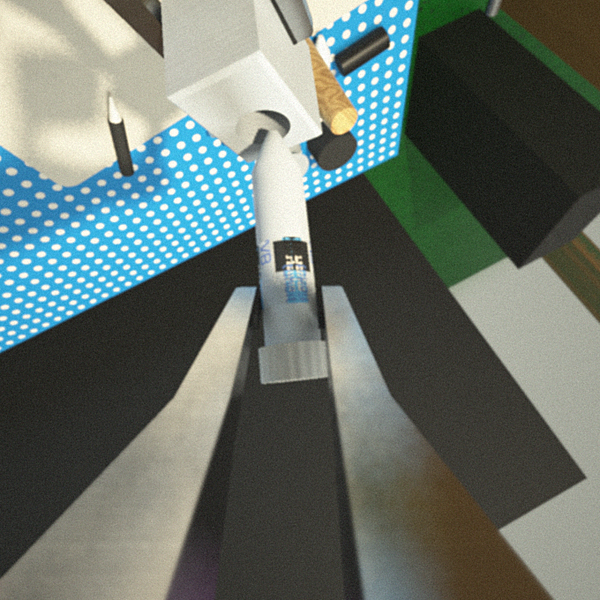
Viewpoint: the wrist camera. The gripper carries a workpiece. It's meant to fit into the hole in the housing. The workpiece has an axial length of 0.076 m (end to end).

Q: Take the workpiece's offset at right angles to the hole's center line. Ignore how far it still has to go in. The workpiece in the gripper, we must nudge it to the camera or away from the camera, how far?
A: To the camera, 2.9 mm.
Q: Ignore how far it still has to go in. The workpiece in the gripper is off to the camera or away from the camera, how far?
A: Away from the camera, 2.9 mm.
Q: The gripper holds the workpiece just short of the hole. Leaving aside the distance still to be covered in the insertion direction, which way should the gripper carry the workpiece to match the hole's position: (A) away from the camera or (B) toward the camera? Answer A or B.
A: B
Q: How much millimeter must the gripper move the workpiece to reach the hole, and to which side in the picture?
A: 2.7 mm to the left
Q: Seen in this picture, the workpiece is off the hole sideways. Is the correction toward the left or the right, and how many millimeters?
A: Toward the left, 2.7 mm
